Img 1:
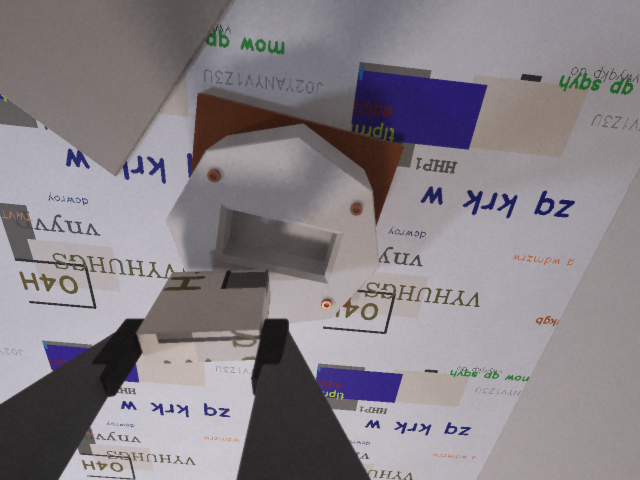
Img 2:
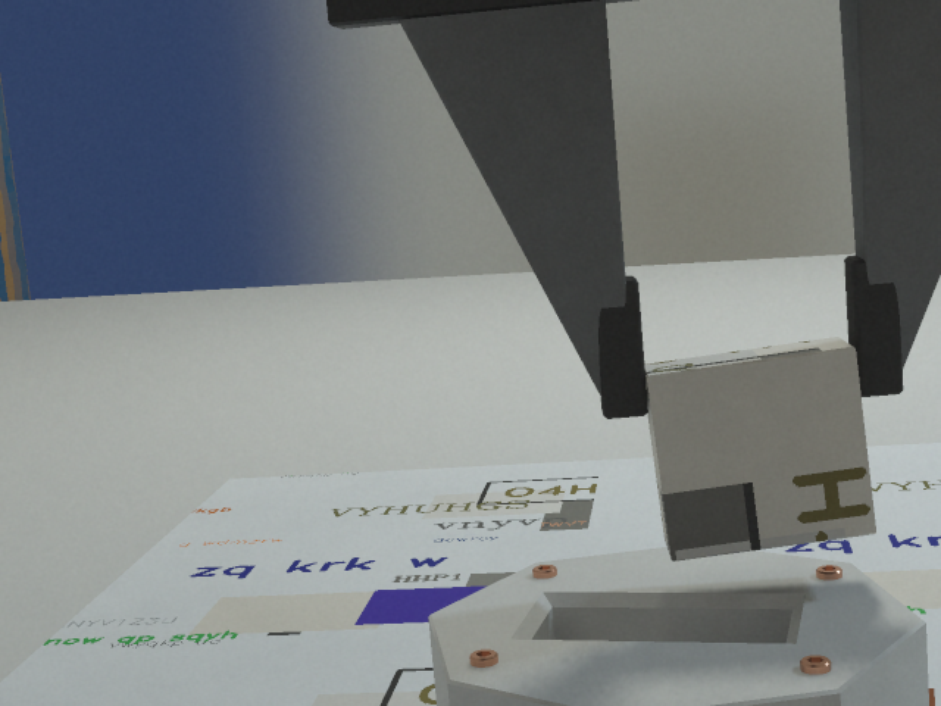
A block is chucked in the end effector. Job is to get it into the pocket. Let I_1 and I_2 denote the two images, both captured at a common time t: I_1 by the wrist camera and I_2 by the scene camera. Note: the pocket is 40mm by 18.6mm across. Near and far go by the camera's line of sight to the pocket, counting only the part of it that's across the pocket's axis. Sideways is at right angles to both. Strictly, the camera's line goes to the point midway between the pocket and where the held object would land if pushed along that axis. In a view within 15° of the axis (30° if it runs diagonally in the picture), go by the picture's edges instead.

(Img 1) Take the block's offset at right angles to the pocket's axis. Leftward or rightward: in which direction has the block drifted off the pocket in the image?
Leftward
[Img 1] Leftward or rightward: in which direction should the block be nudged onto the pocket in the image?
Rightward
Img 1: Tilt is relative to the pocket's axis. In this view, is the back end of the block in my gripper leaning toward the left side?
No
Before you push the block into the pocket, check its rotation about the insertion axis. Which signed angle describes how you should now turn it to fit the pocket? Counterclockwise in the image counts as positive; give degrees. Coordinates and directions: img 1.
-14°
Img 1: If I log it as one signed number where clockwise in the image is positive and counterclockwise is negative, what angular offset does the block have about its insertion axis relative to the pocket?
-14°
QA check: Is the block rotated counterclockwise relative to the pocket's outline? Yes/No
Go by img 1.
Yes
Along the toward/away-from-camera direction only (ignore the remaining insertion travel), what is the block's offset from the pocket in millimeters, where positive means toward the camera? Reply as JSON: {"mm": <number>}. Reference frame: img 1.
{"mm": -17.7}
